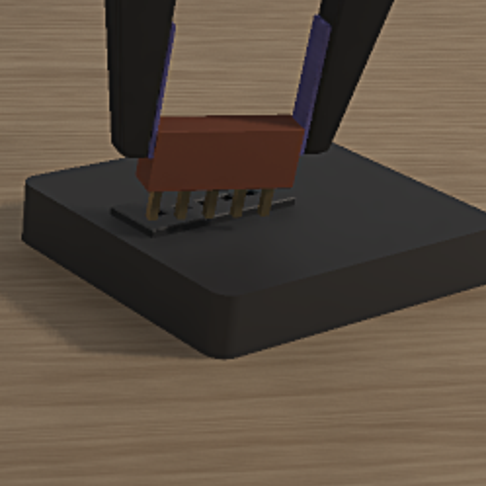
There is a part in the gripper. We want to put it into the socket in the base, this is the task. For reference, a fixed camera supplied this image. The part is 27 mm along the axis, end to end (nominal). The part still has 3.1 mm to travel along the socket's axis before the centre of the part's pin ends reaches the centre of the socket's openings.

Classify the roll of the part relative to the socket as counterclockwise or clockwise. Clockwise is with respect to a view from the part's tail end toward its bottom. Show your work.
Across its bottom, its midline runs from x=147, y=218 to x=266, y=213
Matched to the socket, that would run from x=156, y=227 to x=256, y=205
So it's rolled about 17° clockwise
Answer: Clockwise

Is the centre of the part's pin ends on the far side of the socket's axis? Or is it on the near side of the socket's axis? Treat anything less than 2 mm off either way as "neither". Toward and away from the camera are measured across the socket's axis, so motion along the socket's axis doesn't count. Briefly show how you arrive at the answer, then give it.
Bottom at x=207, y=216, socket at x=204, y=201
Gap along the axis ≈ 3.1 mm
Pushed straight in, it lands at x=206, y=226
Its miss has a component of 24.8 px to the near side
Scale that way ≈ 1.4 px/mm
Offset = 24.8 / 1.4 = 17.7 mm
Answer: Near side

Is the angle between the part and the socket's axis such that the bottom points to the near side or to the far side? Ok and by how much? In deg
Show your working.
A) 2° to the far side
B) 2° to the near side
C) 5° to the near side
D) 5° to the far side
If it were straight, the part would be seen about 68° from end-on
It's seen about 63° from end-on
Its tail end leans 68 - 63 = 5° to the near side, so its bottom points to the far side
Answer: D

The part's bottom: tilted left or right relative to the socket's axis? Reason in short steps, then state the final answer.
Bottom at x=207, y=216
20 mm back along its center line: x=221, y=147
If it were straight, that would be at x=215, y=144
The difference has a component of 6.4 px right
At about 3.9 px/mm, that's 6.4 / 3.9 = 1.6 mm
Its tail end leans asin(1.6 / 20) = 5° that way, so its bottom points left
Answer: Left
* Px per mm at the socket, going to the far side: 1.4
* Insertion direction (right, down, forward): [-0.08, 0.92, 0.38]
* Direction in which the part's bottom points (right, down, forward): [-0.15, 0.88, 0.45]
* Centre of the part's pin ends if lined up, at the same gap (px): x=205, y=191
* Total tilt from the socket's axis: 7°
